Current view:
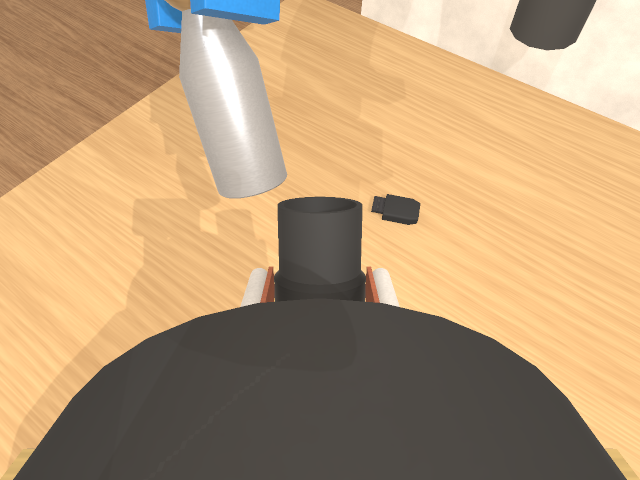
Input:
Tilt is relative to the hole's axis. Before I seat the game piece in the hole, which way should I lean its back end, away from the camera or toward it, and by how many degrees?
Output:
Away from the camera, by 11 degrees.
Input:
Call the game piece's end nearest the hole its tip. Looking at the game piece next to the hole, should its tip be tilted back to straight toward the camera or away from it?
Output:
Its tip should be tilted back toward the camera.
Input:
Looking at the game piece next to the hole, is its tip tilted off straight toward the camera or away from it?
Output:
Its tip is tilted off away from the camera.
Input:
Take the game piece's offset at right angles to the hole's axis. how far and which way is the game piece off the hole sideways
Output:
18.8 mm left
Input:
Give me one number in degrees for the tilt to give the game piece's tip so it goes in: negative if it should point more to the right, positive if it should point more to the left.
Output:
+12°
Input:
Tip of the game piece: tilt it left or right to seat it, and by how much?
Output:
Left by 12°
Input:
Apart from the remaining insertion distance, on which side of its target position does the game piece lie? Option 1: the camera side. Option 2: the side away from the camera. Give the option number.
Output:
2
